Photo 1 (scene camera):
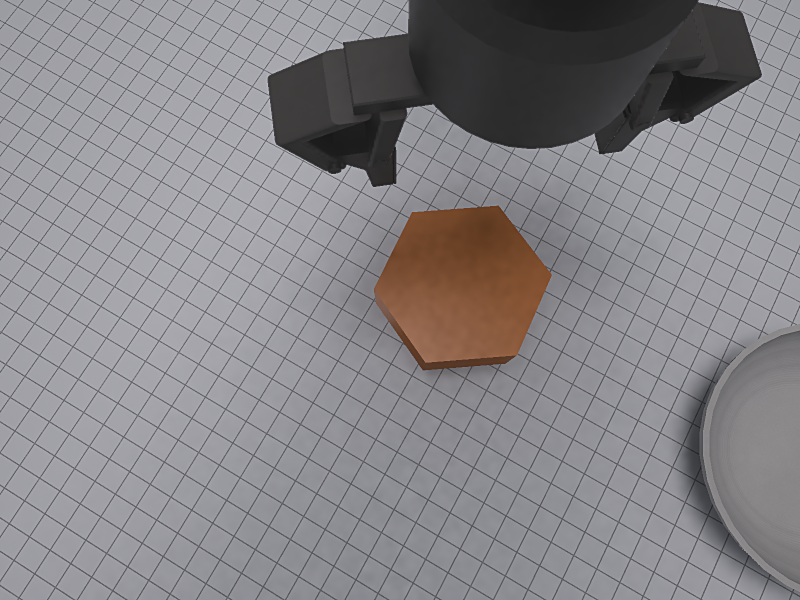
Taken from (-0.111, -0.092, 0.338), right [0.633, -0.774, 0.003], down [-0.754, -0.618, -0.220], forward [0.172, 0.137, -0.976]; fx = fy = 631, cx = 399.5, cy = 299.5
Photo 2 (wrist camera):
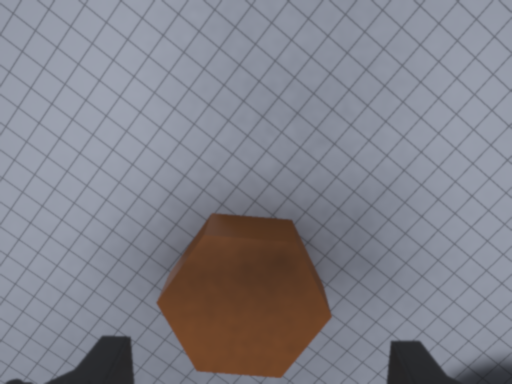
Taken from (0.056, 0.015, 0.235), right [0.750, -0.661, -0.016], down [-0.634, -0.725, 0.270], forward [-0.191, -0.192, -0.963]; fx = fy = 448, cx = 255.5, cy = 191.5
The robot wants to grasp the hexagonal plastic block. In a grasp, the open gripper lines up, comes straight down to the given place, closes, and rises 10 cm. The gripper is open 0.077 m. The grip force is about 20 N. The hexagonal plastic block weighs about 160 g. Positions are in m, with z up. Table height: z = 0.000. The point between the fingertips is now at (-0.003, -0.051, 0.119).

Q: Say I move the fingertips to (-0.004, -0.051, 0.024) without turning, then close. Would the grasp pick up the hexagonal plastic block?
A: No.

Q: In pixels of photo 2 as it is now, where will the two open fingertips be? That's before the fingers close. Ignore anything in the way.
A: (184, 246) and (335, 248)

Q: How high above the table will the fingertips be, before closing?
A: 0.024 m

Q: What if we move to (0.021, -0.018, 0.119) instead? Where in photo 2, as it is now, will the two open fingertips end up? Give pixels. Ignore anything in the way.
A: (110, 241) and (386, 245)

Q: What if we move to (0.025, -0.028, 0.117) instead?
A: (145, 256) and (416, 260)

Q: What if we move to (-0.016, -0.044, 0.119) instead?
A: (88, 374) and (340, 379)

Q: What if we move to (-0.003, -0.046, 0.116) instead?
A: (126, 349) and (376, 353)

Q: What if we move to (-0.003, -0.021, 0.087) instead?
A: (100, 255) and (314, 258)

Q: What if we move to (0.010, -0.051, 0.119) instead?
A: (162, 341) and (421, 345)
